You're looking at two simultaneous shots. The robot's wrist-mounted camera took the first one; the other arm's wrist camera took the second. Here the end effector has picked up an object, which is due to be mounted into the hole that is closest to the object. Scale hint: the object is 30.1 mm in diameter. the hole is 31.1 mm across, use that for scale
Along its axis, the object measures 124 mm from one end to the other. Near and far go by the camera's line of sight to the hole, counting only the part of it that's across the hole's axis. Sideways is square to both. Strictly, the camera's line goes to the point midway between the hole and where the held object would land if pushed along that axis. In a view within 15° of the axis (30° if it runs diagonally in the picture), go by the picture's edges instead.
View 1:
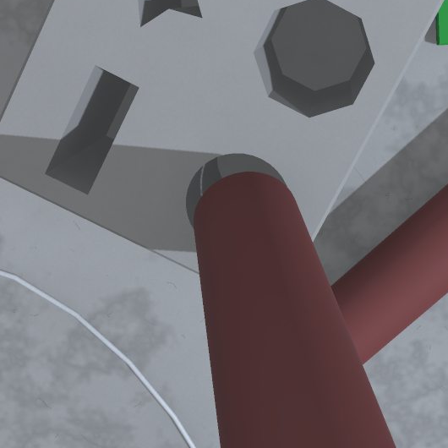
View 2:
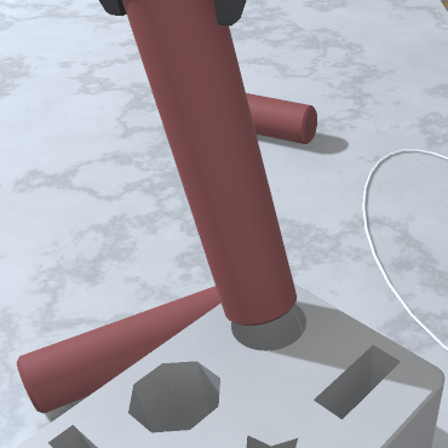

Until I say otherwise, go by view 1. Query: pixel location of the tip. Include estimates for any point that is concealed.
(245, 216)
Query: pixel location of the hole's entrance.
(238, 204)
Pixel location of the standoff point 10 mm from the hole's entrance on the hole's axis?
(233, 214)
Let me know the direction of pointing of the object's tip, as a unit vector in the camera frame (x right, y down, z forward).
[-0.23, -0.37, 0.90]
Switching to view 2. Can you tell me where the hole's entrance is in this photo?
(268, 323)
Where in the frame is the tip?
(262, 308)
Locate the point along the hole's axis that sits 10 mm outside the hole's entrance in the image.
(267, 305)
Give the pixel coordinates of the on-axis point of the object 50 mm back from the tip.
(228, 193)
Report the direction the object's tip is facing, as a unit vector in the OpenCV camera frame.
[0.17, 0.85, 0.51]
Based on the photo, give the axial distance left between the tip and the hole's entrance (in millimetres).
6 mm
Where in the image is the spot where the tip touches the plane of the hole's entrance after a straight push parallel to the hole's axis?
(263, 319)
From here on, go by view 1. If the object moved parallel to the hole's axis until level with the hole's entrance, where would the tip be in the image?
(248, 210)
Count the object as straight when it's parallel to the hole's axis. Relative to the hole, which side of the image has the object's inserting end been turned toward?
Left
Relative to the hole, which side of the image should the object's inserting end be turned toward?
Right
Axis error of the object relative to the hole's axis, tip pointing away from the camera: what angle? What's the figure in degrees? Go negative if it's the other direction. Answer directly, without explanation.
-4.9
